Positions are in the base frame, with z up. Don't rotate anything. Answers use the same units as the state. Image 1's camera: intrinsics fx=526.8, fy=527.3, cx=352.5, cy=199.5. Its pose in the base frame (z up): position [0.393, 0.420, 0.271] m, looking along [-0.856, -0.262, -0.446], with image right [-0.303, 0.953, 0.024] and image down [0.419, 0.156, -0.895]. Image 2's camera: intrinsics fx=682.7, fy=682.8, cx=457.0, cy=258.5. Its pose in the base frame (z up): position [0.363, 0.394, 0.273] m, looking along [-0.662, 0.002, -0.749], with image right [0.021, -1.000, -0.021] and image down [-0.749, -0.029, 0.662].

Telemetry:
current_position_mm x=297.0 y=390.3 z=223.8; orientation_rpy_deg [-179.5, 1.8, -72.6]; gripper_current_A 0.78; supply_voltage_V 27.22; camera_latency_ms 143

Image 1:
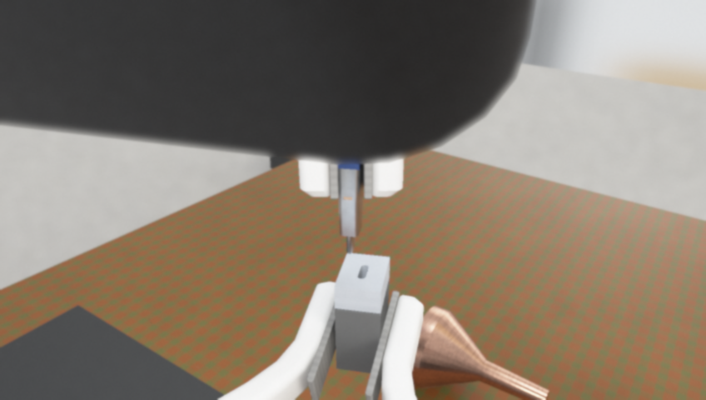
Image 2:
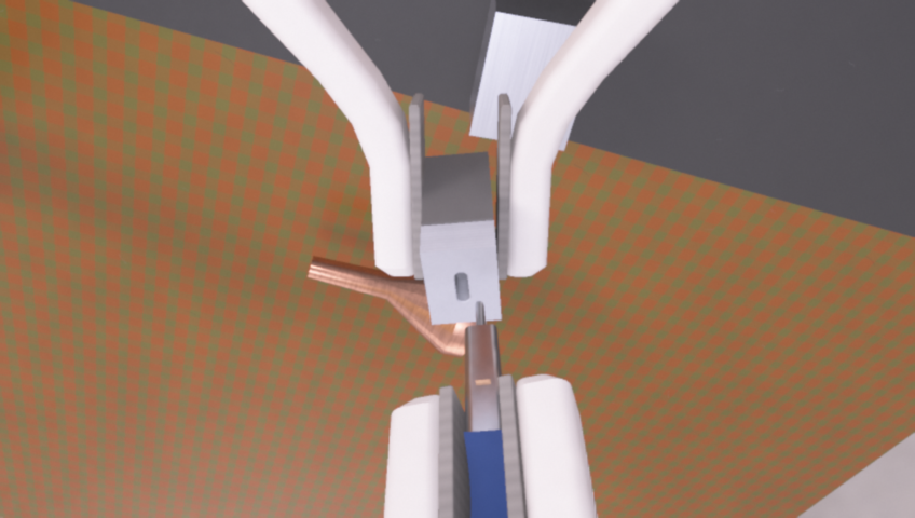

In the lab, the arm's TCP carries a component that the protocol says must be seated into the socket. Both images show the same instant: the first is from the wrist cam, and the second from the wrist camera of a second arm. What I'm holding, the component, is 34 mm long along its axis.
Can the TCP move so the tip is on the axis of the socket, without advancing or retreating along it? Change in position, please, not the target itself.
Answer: x=-1.8 y=2.2 z=0.1
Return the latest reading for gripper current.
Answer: 0.78 A
